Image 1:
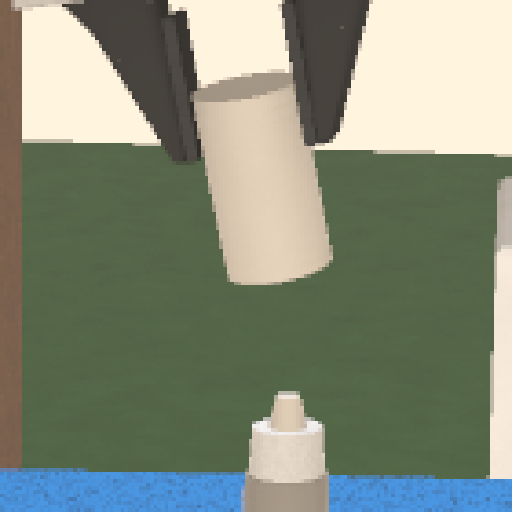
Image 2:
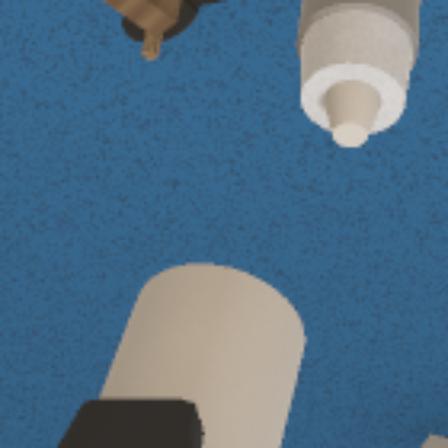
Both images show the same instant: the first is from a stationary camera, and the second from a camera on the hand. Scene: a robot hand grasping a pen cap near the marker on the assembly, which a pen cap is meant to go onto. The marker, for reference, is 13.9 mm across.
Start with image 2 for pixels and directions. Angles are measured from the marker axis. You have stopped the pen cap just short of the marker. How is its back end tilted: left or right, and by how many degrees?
Left, 7°
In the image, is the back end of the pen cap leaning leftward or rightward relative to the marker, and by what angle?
Leftward, 7°
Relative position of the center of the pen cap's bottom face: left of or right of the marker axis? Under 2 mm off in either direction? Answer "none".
Left
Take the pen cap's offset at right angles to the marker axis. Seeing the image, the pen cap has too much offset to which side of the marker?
The left
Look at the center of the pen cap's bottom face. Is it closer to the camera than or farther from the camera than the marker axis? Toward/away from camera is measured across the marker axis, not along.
Farther
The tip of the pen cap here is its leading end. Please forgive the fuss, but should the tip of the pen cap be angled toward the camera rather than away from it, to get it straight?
Yes
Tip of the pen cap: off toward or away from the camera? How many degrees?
Away, 10°
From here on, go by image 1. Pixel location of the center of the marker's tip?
(288, 395)
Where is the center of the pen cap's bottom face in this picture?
(280, 268)
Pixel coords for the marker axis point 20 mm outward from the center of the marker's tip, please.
(290, 287)
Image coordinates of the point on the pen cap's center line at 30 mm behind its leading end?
(248, 104)
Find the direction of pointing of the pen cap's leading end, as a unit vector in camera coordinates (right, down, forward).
[0.14, 0.95, 0.28]
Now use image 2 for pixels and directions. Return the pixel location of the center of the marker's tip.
(349, 135)
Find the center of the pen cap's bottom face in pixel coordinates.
(220, 326)
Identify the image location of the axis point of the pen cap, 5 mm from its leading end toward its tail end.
(209, 360)
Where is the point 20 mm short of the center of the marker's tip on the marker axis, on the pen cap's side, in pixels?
(339, 274)
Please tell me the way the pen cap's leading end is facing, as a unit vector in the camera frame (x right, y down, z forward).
[0.10, -0.71, 0.70]
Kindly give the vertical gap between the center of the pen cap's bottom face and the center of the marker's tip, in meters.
0.026 m
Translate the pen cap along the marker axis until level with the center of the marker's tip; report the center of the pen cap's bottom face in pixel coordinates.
(246, 139)
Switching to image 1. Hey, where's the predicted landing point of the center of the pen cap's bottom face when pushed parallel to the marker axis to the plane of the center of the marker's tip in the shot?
(278, 413)
